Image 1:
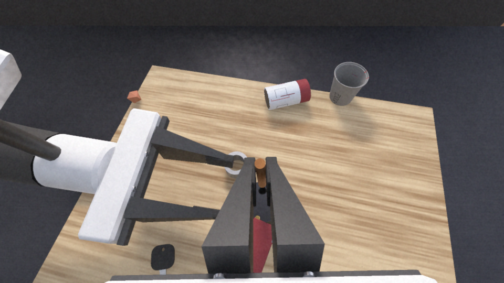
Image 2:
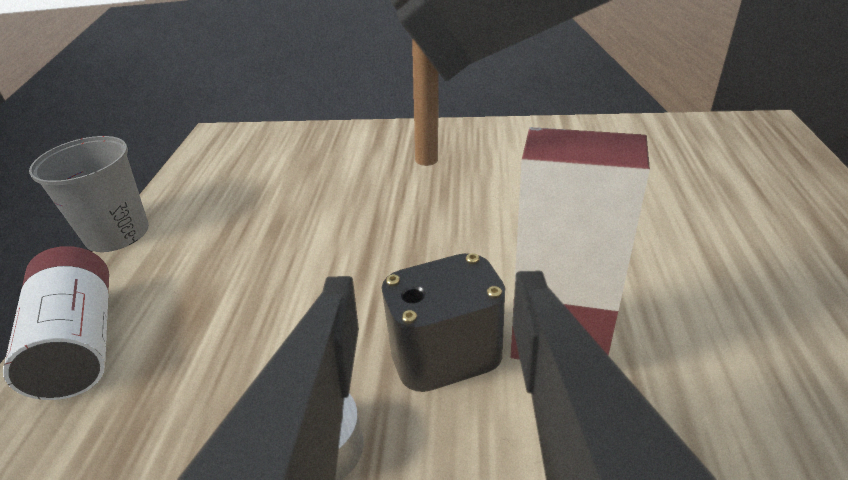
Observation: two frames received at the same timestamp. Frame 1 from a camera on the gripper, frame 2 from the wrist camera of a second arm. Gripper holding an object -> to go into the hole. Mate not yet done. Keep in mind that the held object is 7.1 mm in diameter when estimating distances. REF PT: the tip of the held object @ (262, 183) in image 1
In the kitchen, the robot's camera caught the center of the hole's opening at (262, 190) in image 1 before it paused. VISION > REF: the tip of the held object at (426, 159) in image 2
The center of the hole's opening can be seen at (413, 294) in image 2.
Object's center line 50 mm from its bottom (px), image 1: (260, 166)
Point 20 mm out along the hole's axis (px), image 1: (262, 185)
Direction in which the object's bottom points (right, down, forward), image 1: [0.05, 0.39, 0.92]
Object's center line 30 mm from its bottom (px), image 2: (425, 65)
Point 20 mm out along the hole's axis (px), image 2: (409, 253)
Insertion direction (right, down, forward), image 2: [0.06, 0.78, 0.62]
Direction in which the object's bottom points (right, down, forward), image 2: [0.01, 0.77, 0.64]
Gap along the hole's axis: 56.3 mm
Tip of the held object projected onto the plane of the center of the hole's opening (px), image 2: (435, 291)
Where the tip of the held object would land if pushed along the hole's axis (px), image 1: (262, 198)

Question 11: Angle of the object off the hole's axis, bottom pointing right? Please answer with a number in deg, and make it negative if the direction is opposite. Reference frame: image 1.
1

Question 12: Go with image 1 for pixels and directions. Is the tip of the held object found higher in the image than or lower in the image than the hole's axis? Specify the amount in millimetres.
Lower, 8.2 mm

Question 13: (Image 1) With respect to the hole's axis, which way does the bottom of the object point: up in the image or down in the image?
Up

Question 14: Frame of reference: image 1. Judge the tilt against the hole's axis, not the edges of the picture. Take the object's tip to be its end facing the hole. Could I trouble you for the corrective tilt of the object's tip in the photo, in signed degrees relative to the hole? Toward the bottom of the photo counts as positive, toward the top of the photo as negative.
+3°
